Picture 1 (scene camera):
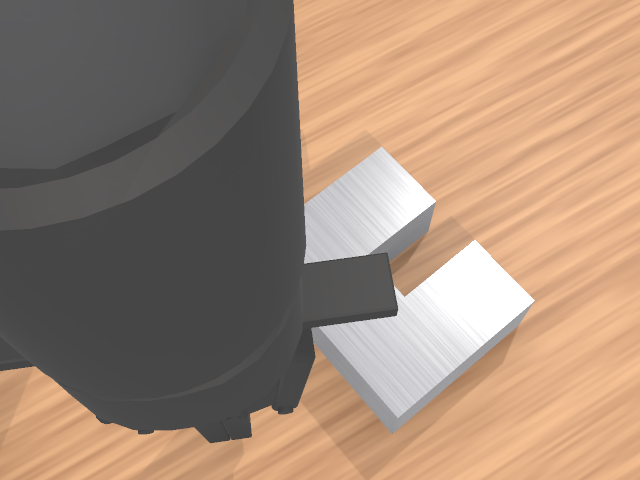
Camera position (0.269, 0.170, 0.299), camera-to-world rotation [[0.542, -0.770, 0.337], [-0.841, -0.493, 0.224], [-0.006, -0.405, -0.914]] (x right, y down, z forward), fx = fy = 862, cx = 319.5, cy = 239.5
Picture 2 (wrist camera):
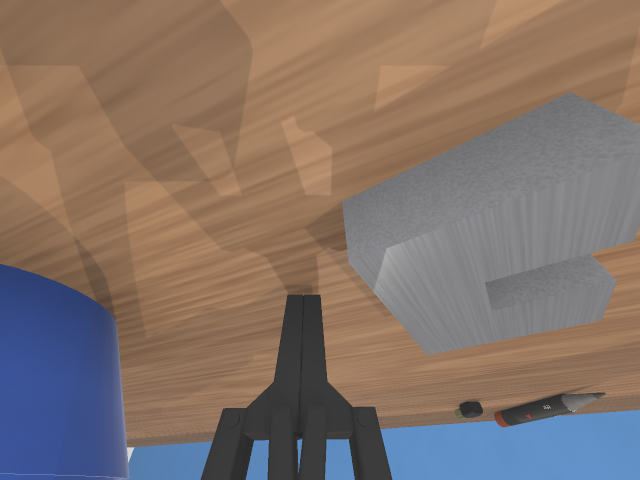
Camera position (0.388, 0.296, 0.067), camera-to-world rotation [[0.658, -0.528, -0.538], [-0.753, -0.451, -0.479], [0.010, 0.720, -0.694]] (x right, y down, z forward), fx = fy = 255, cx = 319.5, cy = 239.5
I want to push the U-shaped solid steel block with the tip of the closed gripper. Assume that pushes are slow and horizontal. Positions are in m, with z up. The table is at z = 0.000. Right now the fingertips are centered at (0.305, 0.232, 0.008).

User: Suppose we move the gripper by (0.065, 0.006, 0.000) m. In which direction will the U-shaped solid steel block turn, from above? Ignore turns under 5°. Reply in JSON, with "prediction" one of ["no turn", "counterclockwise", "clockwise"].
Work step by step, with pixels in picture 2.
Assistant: The push goes from (304, 304) to (421, 217).
In picture 2, it goes mostly right.
The center of mass is at (470, 265). Projected to the push's height, it's at (464, 254).
The push's line passes above the center of mass.
Pushing right, above the center of mass, turns it clockwise.
Answer: {"prediction": "clockwise"}
